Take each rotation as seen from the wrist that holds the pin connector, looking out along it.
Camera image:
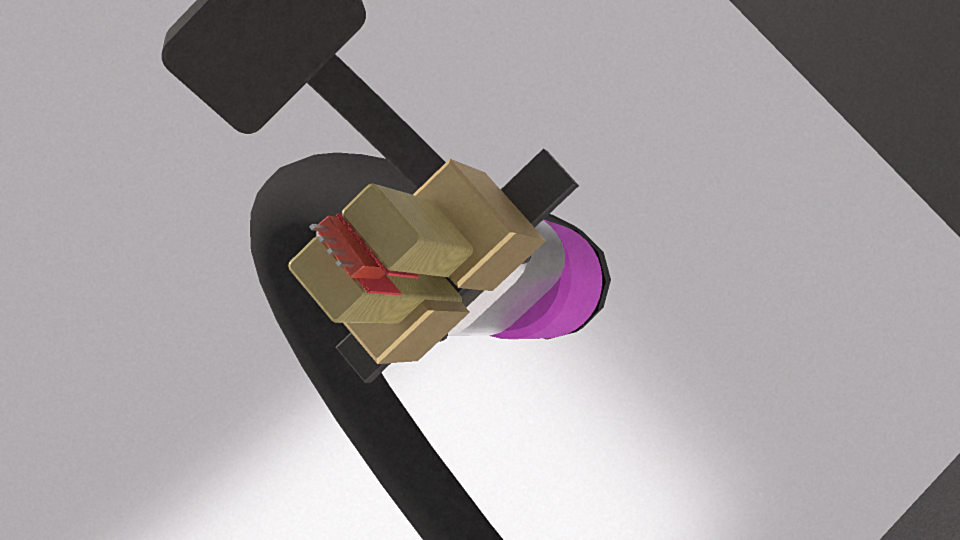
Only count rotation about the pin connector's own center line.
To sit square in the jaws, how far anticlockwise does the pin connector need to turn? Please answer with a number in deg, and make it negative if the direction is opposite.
-5

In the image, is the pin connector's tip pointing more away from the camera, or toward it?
Toward

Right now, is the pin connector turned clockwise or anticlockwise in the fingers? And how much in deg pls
Anticlockwise, 5°
